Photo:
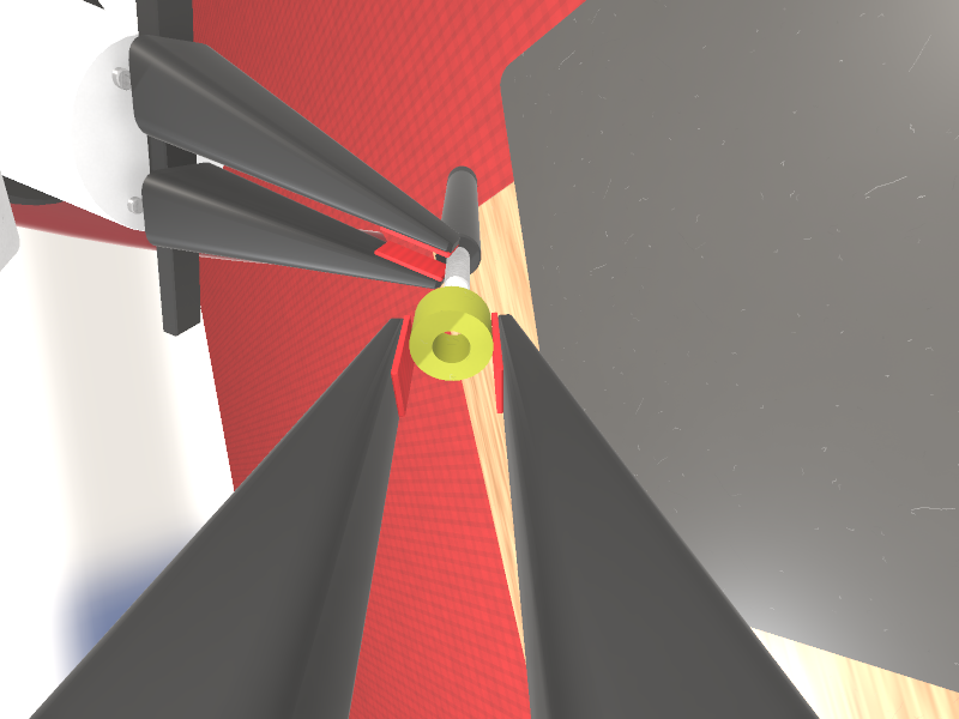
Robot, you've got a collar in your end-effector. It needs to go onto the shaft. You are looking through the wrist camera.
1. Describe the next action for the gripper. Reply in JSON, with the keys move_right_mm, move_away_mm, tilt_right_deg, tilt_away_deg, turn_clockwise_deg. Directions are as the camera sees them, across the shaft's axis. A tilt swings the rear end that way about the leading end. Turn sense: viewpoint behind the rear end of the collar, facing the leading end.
{"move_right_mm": 0.5, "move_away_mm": 0.2, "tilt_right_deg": 0, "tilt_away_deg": 0, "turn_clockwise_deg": 0}

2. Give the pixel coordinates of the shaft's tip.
[456, 289]

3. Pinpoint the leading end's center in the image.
[453, 320]

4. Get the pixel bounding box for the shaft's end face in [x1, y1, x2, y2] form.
[445, 278, 467, 299]

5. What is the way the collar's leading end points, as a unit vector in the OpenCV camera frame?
[-0.02, -0.58, 0.82]

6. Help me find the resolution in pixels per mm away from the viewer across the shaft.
3.3

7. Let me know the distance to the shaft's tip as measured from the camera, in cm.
12.1 cm

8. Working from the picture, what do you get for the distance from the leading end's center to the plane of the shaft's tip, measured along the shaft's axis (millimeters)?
17.5 mm

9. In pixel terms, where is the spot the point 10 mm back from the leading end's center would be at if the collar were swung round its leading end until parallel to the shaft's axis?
[451, 342]

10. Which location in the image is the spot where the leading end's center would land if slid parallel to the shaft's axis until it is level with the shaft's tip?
[454, 288]

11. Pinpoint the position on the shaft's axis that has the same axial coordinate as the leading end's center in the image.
[455, 321]
